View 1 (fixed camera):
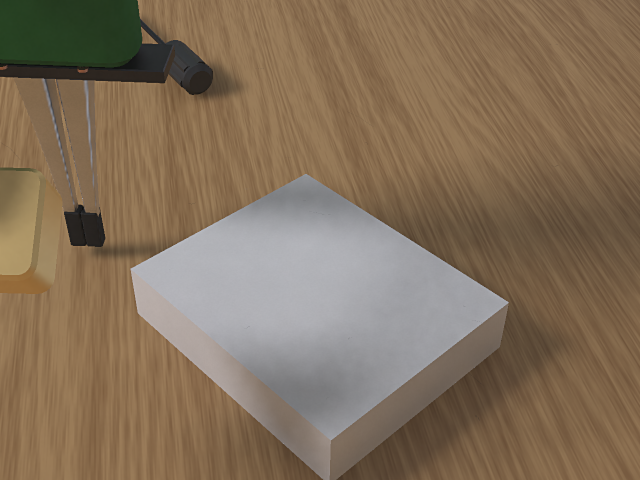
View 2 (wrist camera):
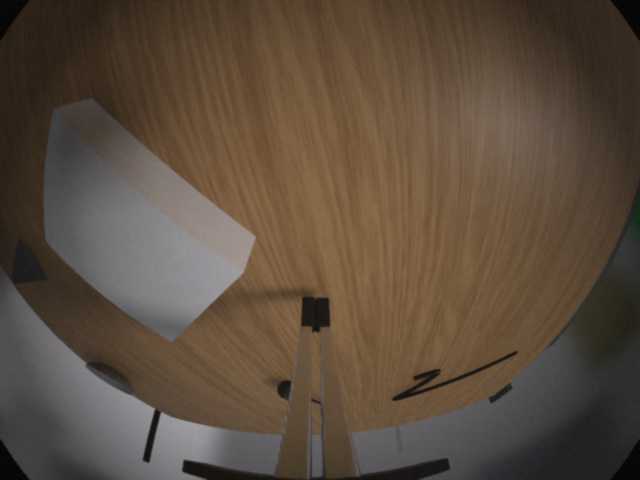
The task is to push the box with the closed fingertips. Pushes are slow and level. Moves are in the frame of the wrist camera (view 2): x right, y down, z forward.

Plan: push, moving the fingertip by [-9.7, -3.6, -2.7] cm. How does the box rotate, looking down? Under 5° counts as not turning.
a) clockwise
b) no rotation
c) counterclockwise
b

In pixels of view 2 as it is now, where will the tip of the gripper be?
[150, 242]

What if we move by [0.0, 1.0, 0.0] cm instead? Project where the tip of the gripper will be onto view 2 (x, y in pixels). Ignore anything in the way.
[315, 315]
